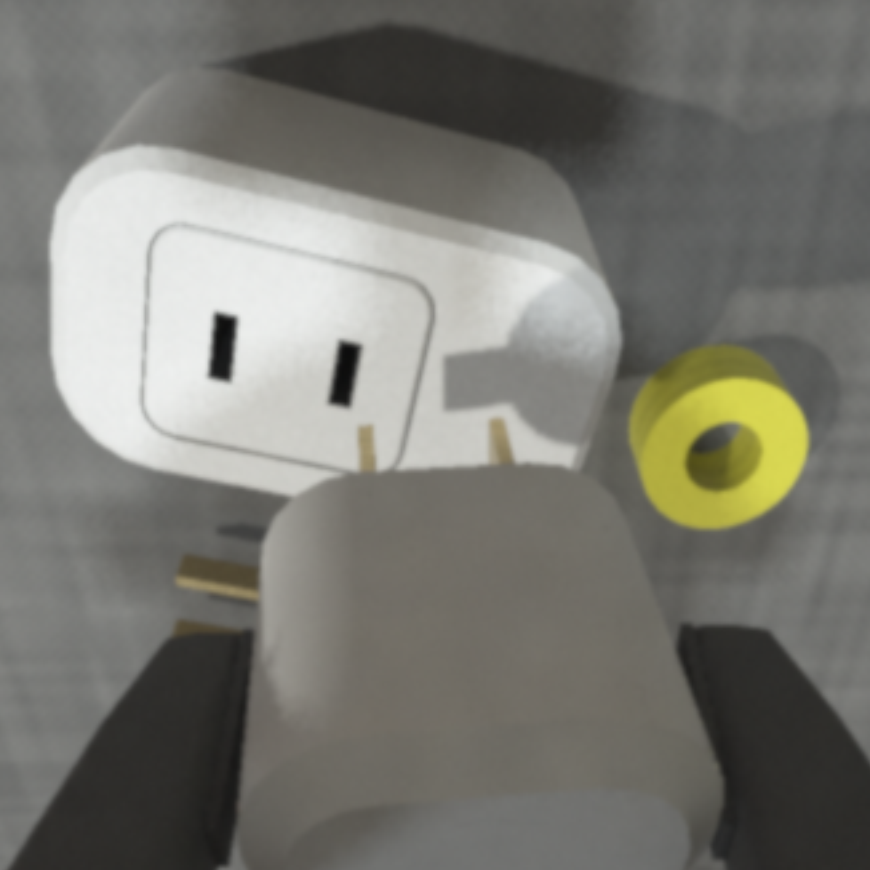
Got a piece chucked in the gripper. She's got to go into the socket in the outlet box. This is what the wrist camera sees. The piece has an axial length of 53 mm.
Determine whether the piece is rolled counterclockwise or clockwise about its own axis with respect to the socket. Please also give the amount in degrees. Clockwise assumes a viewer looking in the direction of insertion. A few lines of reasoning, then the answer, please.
Across its leading end, its midline runs from [360, 453] to [503, 445]
Matched to the socket, that would run from [361, 436] to [500, 461]
So it's rolled about 15° counterclockwise
=> Counterclockwise, 15°

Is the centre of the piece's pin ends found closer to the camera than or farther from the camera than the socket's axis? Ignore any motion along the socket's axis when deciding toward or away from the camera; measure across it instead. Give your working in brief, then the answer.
Leading end at [432, 449], socket at [284, 361]
Gap along the axis ≈ 11.8 mm
Pushed straight in, it lands at [430, 395]
Its miss has a component of 15.5 px farther from the camera
Scale that way ≈ 8.97 px/mm
Offset = 15.5 / 8.97 = 1.7 mm
=> Farther

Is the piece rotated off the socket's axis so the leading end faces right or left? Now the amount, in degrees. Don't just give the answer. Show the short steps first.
Leading end at [432, 449]
50 mm back along its center line: [483, 833]
If it were straight, that would be at [443, 830]
The difference has a component of 41.3 px right
At about 15.54 px/mm, that's 41.3 / 15.54 = 2.7 mm
Its tail end leans asin(2.7 / 50) = 3° that way, so its leading end points left
=> Left, 3°

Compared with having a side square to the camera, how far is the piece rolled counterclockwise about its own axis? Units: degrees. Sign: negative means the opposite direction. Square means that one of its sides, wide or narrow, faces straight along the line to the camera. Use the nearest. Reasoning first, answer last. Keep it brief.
Across its leading end, its midline runs from [360, 453] to [503, 445]
Square to the camera, that would run from [360, 458] to [503, 439]
So it's rolled about 5° clockwise
=> -5

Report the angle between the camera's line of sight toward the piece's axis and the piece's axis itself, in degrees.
29°

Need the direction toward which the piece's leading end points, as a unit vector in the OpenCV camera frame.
[-0.09, -0.67, 0.73]

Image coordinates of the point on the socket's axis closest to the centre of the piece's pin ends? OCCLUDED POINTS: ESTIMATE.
[273, 413]
